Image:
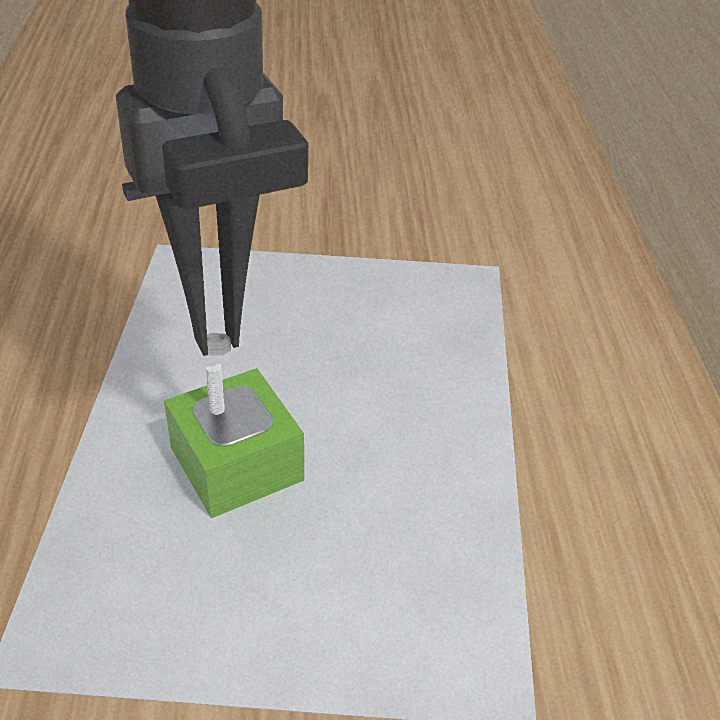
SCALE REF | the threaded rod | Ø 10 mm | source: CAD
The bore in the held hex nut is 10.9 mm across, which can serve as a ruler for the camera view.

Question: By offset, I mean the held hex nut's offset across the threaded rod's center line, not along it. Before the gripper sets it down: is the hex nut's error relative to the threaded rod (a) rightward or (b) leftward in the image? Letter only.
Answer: a
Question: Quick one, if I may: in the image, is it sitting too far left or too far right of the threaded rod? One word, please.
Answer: right
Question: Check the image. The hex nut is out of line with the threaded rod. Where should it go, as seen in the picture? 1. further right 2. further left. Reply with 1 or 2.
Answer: 2
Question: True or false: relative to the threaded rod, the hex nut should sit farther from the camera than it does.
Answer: True
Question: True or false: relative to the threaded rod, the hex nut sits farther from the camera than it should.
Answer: False
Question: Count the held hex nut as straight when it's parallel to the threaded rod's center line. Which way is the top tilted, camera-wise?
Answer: Away from the camera.
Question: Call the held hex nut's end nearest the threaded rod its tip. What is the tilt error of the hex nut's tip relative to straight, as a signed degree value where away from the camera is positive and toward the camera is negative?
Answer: -18°
